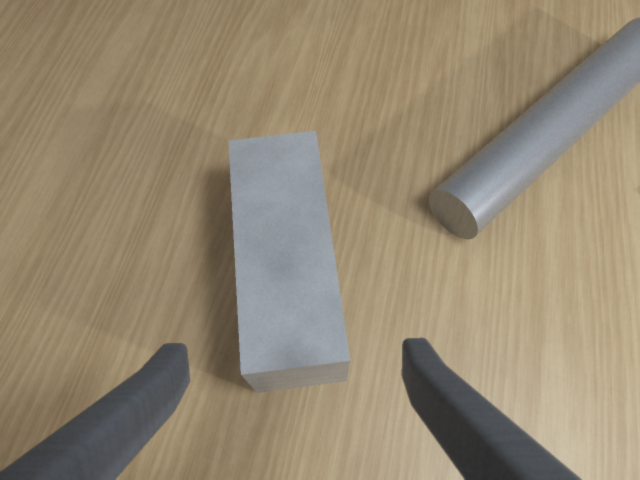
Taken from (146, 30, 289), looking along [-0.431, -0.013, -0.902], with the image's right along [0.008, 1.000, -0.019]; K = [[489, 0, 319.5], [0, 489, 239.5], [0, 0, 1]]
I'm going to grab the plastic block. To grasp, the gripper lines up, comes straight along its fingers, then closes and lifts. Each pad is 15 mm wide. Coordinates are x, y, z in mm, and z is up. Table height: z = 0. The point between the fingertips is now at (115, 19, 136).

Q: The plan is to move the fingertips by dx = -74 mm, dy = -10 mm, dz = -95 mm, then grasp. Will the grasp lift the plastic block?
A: Yes.

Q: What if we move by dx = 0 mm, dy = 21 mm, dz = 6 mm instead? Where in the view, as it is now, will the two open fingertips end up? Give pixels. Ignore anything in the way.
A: (253, 359) and (475, 355)

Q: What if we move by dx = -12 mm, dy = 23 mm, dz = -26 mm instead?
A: (271, 345) and (452, 341)
